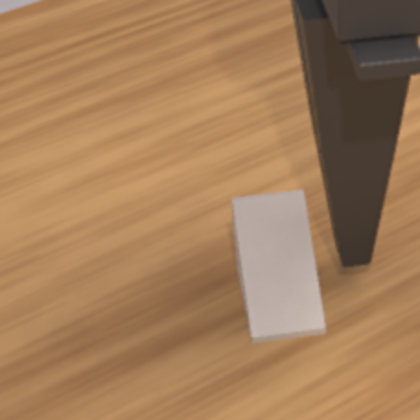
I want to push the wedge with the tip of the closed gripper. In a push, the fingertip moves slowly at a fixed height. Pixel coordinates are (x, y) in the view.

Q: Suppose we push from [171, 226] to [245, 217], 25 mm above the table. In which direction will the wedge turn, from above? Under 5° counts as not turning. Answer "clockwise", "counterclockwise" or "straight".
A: clockwise

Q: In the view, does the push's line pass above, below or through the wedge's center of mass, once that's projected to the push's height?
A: Above it

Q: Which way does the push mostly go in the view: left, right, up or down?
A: right
